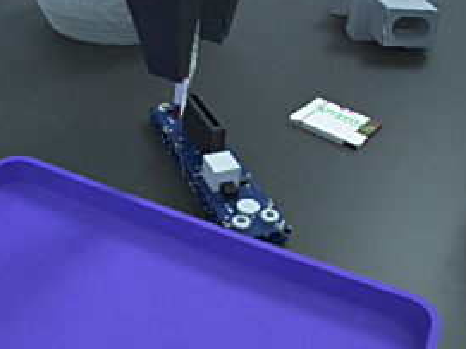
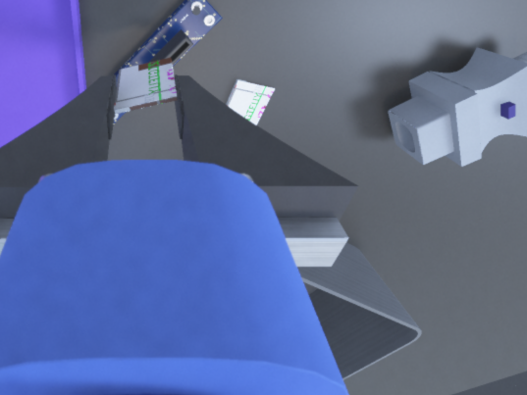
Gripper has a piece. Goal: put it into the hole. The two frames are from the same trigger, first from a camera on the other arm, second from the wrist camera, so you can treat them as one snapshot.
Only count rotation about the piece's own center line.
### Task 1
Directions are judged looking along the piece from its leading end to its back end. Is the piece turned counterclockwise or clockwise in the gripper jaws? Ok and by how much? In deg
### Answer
Clockwise, 15°
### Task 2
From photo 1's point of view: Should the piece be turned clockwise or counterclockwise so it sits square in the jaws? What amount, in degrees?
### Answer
Clockwise, 15°
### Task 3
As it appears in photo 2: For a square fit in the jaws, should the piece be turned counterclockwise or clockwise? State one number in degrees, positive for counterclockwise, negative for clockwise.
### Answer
-15
